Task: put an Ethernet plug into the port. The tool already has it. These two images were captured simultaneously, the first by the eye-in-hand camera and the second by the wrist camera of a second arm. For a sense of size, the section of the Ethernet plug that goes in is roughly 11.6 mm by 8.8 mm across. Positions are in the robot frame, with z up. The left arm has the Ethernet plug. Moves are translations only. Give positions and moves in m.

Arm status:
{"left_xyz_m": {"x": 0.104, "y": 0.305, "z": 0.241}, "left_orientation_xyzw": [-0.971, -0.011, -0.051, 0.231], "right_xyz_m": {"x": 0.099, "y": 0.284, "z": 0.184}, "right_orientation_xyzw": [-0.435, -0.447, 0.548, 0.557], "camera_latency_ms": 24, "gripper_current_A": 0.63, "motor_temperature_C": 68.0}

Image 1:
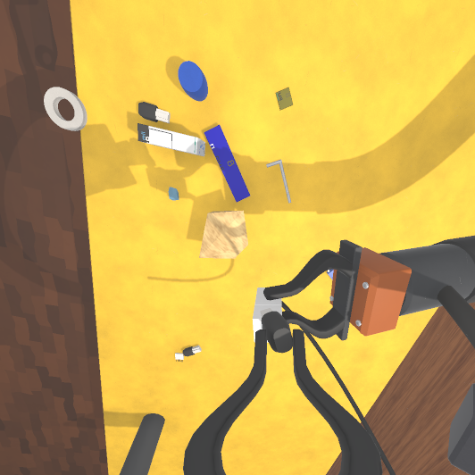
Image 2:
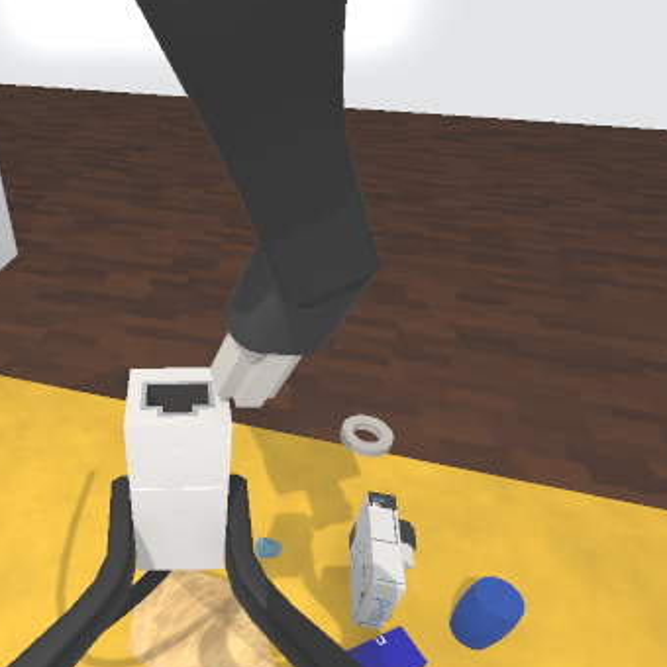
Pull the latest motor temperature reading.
68.0 C
